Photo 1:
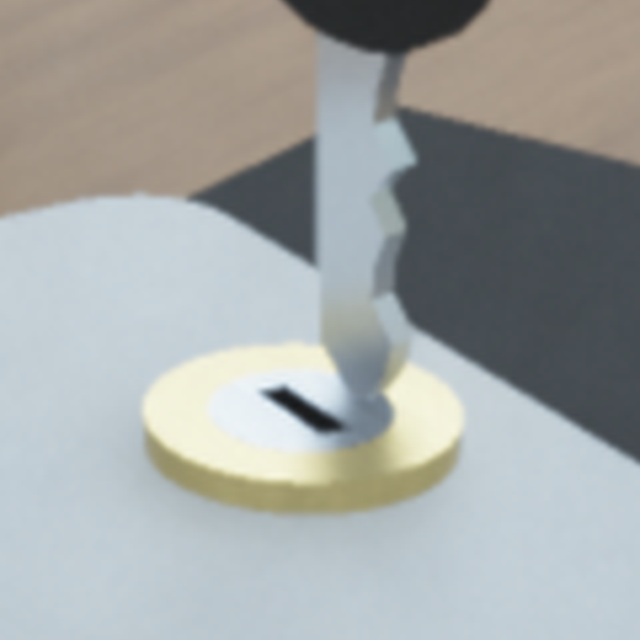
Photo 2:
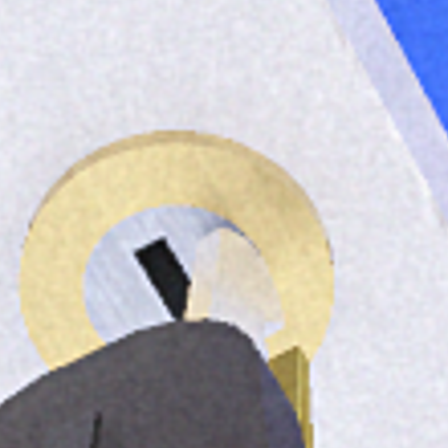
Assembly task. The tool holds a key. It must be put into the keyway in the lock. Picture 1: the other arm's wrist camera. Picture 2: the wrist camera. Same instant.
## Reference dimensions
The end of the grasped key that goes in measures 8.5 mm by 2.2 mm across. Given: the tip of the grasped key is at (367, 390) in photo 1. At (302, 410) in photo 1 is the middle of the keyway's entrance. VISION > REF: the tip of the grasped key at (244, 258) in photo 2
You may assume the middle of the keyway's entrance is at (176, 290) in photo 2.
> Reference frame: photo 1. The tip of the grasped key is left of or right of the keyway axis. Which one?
right
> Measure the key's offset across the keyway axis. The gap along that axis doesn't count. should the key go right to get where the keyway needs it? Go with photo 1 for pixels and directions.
no
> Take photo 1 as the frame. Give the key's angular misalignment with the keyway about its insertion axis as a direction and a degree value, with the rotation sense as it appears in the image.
anticlockwise 8 deg
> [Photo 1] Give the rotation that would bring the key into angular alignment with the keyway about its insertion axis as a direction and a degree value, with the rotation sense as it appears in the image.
clockwise 8 deg
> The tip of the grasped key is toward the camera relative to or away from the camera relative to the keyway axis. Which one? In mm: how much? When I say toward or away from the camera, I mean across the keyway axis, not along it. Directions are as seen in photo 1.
3.5 mm away
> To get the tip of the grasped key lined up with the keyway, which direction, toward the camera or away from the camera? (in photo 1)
toward
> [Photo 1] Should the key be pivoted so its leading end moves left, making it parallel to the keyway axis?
yes
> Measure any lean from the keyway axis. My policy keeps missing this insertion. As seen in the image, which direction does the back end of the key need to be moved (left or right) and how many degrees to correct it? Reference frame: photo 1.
Right, 3 degrees
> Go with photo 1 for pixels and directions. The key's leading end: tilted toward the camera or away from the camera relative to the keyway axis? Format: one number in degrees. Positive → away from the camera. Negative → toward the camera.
2
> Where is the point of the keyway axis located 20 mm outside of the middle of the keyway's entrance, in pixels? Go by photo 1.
(312, 166)
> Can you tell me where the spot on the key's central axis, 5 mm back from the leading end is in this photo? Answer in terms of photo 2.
(241, 288)
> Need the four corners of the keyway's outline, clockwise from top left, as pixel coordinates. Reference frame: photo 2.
(131, 251), (164, 235), (220, 329), (188, 344)
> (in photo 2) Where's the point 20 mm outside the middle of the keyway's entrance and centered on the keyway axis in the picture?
(168, 418)
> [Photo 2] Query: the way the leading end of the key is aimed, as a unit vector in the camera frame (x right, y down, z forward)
[0.05, -0.43, 0.90]
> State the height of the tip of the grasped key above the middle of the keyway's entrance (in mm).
0.2
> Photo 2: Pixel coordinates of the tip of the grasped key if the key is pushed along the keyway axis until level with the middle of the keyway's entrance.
(244, 256)
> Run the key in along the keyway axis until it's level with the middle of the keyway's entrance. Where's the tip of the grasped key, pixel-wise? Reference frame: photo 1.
(366, 393)
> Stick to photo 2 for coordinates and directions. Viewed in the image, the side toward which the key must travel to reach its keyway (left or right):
Left
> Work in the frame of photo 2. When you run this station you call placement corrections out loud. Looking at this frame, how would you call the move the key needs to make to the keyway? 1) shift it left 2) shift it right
1
